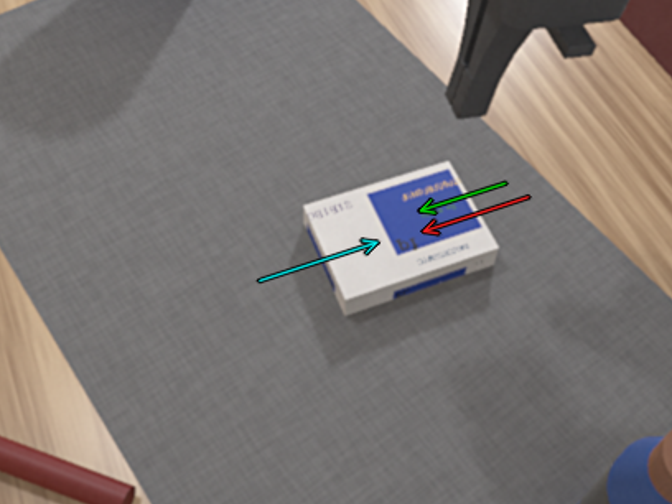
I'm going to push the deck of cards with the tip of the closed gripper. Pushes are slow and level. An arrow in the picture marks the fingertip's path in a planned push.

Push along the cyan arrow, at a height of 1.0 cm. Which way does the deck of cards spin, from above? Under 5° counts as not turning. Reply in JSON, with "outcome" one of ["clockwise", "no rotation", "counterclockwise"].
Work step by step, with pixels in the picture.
The push goes from [259, 280] to [376, 242].
In the picture, it goes mostly right.
The center of mass is at [398, 235].
The push's line passes through the center of mass.
Pushing right, through the center of mass, slides it with almost no turn.
Answer: {"outcome": "no rotation"}
